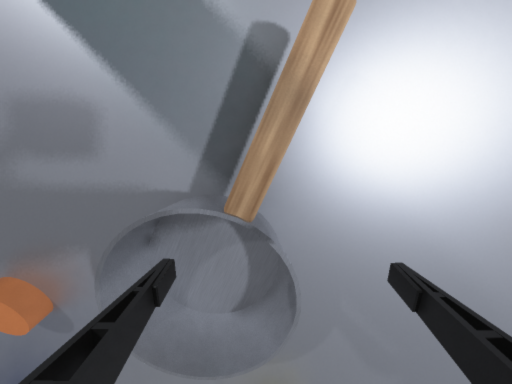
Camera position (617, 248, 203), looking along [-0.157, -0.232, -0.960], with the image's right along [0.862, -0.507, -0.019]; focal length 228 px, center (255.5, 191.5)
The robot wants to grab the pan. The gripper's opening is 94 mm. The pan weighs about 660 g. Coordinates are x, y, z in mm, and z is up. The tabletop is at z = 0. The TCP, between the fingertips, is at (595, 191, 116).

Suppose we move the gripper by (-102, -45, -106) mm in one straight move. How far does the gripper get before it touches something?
About 78 mm

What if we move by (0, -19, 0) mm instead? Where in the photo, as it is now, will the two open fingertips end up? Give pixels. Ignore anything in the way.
(199, 298) and (403, 302)
